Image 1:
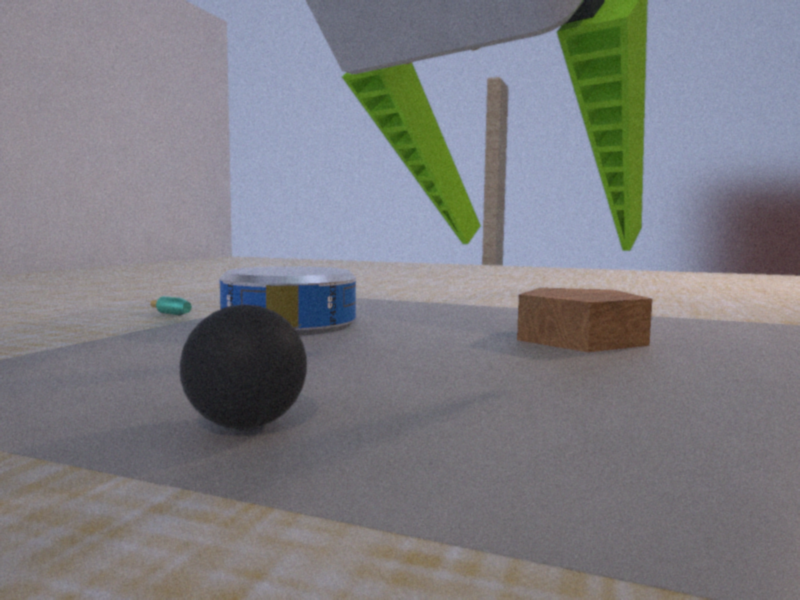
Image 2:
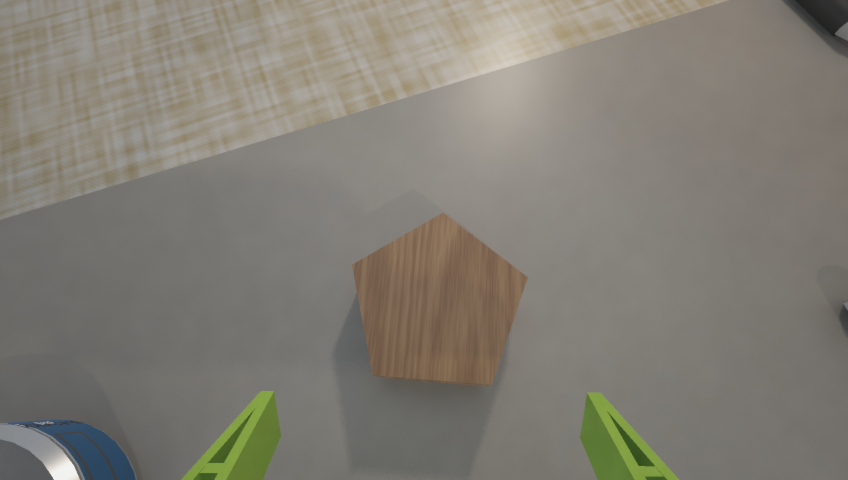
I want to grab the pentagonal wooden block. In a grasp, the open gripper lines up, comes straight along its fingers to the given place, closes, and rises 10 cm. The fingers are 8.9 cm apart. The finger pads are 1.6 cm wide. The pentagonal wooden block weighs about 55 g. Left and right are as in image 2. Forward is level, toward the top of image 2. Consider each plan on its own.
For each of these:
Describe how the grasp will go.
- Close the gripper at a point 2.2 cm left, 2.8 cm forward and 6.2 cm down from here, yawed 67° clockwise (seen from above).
A finger hits the table on the way in.
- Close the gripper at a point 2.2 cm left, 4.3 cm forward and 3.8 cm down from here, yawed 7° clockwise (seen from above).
A finger hits the pentagonal wooden block on the way in.
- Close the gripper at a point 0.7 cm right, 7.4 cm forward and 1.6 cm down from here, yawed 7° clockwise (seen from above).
The fingers miss it, and close on air.
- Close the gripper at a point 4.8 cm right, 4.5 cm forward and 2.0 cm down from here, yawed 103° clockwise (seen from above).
The fingers miss it, and close on air.
